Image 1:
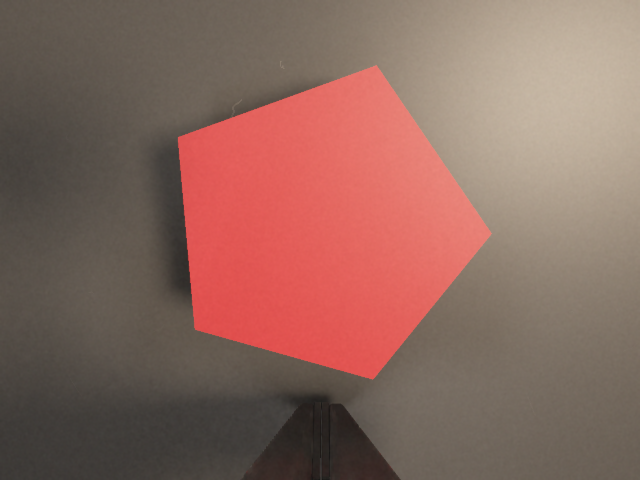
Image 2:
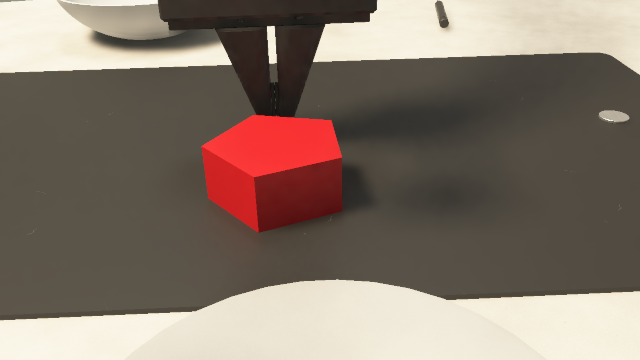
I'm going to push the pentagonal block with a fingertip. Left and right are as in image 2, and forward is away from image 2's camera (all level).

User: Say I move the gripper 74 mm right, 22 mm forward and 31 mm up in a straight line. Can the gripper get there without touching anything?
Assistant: Yes.
